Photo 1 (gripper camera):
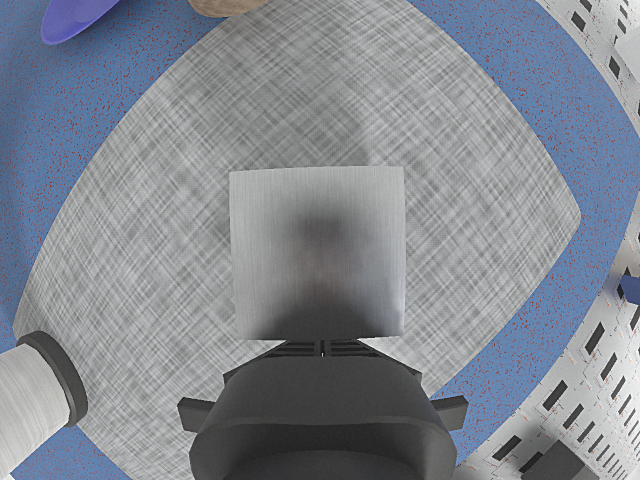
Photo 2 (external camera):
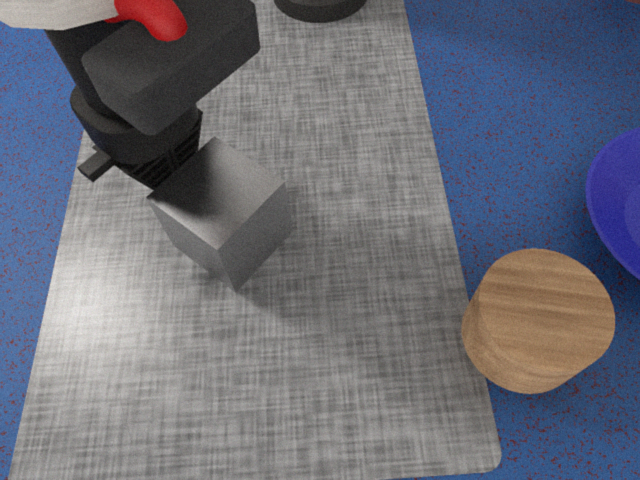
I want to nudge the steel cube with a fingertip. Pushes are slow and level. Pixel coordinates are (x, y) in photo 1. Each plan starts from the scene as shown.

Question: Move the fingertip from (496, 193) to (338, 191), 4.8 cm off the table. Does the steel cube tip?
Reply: No.

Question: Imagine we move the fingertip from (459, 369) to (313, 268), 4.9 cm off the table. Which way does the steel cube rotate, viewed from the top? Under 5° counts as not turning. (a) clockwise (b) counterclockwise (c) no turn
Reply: a

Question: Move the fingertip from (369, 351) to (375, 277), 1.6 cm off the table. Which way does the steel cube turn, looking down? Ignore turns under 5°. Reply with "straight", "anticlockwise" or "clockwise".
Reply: anticlockwise

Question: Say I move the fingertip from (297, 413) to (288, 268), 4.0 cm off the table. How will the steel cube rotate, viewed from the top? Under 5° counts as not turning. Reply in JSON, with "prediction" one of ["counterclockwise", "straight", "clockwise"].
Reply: {"prediction": "clockwise"}

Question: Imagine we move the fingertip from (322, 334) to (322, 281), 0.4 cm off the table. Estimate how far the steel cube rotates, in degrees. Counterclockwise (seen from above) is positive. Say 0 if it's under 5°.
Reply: 0

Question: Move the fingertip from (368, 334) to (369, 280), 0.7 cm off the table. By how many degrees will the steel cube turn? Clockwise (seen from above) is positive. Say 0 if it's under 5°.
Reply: -6

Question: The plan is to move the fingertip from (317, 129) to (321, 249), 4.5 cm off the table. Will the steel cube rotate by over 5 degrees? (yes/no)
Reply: no

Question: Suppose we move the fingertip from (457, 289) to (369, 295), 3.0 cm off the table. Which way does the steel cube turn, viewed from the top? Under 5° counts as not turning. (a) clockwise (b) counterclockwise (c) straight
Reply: a
